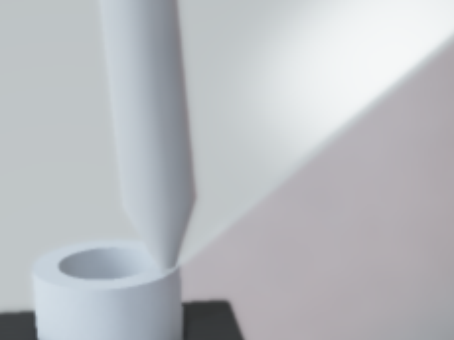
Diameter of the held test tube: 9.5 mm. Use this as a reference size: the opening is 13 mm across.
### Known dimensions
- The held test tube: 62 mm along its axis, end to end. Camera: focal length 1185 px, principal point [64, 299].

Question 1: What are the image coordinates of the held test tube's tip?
[166, 266]
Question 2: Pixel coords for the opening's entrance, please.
[106, 263]
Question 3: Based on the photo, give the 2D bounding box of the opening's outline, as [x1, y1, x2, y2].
[58, 247, 154, 280]
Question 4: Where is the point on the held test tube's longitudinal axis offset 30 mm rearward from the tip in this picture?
[141, 29]
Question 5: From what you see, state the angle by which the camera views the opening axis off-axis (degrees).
71°
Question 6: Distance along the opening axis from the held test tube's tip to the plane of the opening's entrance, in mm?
1.2 mm
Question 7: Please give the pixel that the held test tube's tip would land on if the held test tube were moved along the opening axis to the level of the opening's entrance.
[167, 275]
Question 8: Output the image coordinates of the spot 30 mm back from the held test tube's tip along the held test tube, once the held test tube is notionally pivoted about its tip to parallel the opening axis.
[157, 30]
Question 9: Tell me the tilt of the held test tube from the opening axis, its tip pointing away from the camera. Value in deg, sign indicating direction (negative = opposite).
-5
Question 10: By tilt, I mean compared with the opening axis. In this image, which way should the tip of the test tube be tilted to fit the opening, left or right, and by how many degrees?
Left, 3 degrees
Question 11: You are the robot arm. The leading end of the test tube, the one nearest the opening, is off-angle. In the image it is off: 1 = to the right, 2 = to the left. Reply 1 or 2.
1
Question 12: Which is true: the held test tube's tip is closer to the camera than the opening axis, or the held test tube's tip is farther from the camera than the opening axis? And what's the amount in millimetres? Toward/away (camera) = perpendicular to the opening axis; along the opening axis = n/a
Closer, 6.0 mm
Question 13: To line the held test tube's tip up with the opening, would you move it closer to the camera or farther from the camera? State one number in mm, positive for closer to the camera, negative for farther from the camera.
-6.0
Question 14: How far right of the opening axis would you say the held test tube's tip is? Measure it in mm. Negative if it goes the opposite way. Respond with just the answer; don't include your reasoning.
+7.9
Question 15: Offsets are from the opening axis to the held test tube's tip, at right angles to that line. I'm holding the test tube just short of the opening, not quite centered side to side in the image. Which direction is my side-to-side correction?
Leftward.
